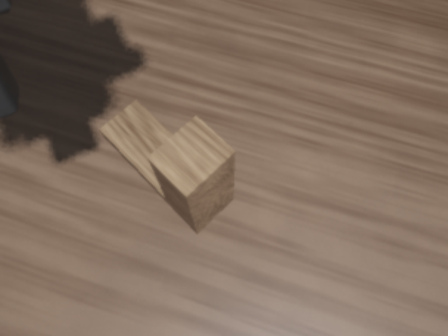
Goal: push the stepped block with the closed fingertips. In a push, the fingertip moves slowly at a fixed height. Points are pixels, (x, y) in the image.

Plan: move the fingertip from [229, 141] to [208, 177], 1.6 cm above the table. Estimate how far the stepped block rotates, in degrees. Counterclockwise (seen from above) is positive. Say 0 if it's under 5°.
-18

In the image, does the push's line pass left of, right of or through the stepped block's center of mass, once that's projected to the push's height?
Right of it

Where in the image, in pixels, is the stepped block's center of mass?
[182, 171]
